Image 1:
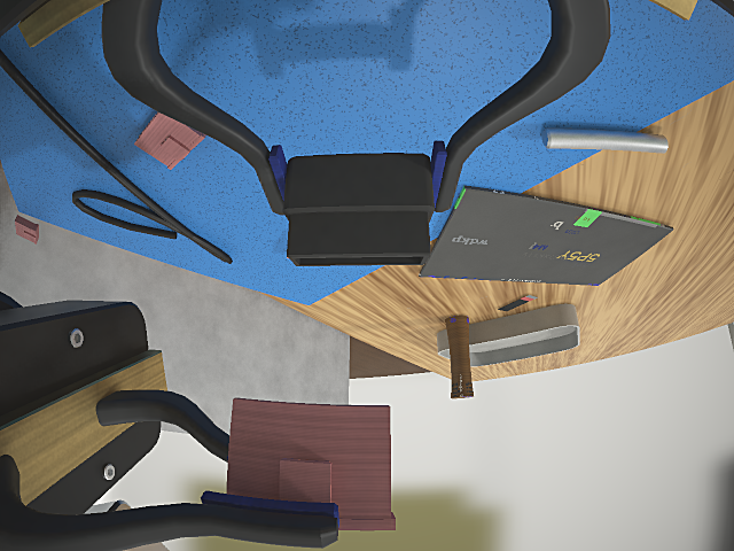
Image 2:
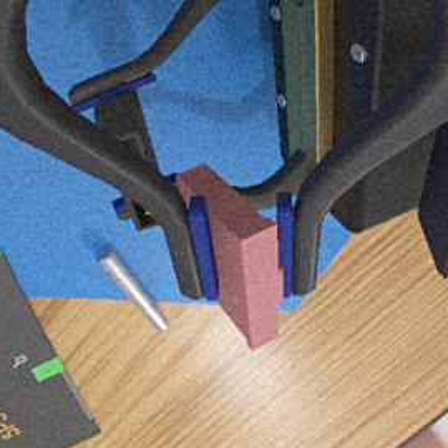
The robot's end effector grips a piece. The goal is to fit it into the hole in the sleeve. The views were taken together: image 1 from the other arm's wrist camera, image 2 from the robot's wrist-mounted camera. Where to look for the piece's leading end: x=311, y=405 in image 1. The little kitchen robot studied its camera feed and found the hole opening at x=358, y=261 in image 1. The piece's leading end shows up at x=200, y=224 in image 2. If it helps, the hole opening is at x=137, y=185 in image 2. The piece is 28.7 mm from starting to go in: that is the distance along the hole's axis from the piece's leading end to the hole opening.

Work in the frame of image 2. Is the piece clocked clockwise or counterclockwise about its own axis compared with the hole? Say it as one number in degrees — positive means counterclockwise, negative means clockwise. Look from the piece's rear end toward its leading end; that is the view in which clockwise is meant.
-3
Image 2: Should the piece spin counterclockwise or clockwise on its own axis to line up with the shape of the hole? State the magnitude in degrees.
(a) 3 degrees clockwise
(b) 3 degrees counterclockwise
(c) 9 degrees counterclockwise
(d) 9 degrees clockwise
b
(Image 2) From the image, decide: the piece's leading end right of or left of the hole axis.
Right
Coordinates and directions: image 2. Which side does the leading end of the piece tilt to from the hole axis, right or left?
Left
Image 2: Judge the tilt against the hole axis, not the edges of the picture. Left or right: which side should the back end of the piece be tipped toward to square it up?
Left
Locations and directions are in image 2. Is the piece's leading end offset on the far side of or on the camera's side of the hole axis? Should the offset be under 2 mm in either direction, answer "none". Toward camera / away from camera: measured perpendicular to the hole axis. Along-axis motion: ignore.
Camera's side
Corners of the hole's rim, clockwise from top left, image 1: x=293, y=258, x=424, y=256, x=420, y=263, x=299, y=265
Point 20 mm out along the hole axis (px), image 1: x=359, y=355
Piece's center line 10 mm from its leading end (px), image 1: x=309, y=461
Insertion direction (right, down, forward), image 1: [-0.01, -0.98, 0.22]
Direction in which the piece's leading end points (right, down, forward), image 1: [0.01, -0.87, 0.49]
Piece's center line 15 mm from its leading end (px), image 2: x=242, y=272
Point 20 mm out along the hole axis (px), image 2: x=148, y=239
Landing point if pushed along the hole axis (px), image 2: x=175, y=146
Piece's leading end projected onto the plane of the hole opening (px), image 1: x=313, y=246
